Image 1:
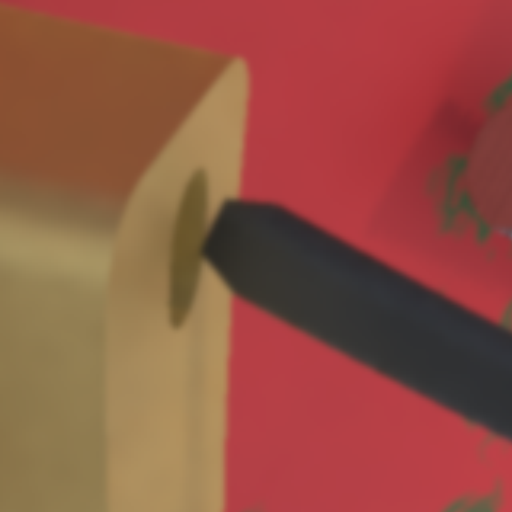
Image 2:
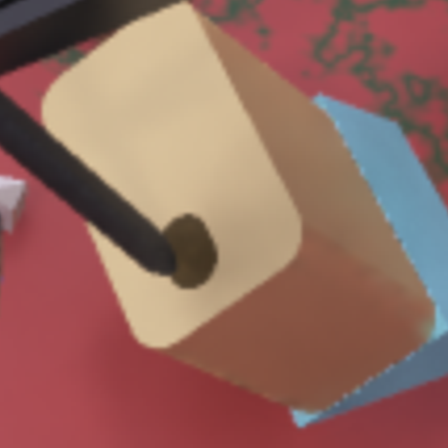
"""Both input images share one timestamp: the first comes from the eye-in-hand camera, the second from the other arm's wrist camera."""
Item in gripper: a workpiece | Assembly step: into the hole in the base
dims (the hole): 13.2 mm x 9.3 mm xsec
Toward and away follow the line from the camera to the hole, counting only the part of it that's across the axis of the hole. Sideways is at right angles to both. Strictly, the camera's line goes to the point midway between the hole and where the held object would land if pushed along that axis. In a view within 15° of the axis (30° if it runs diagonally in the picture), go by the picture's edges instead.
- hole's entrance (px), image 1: (188, 249)
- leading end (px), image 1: (212, 225)
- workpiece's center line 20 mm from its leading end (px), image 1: (427, 342)
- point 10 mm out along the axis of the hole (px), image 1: (306, 276)
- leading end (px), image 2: (169, 264)
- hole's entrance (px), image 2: (187, 251)
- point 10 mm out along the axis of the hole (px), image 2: (154, 233)
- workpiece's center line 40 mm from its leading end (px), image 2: (4, 122)
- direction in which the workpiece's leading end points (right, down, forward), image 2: [0.57, 0.54, 0.62]
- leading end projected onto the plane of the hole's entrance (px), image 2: (172, 265)
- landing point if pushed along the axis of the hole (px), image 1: (202, 222)

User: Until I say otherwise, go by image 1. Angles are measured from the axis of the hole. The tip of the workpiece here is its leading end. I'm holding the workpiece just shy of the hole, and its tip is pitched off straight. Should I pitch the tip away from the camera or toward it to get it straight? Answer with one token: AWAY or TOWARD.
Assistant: AWAY

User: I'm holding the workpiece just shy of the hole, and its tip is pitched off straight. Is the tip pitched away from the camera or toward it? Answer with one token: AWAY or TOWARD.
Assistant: TOWARD

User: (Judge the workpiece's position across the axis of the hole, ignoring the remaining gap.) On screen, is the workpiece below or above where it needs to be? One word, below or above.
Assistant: above

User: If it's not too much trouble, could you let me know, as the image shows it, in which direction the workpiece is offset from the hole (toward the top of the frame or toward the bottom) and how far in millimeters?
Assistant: Toward the top of the frame, 2.2 mm

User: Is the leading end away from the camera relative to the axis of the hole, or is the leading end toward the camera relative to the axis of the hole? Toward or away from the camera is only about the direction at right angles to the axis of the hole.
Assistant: away

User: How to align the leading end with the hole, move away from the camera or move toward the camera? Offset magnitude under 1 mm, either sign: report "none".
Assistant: toward

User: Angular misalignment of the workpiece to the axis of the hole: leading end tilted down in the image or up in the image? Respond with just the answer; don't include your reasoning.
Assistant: up
